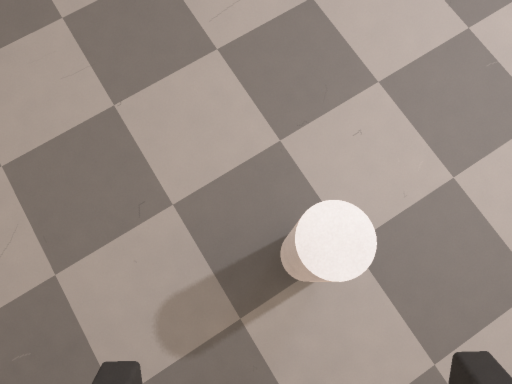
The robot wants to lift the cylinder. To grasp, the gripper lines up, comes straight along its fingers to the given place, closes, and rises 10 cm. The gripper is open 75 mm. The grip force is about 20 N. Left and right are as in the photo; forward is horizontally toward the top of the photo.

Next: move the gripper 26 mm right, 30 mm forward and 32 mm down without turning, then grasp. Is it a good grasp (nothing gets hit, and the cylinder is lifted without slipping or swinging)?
Yes
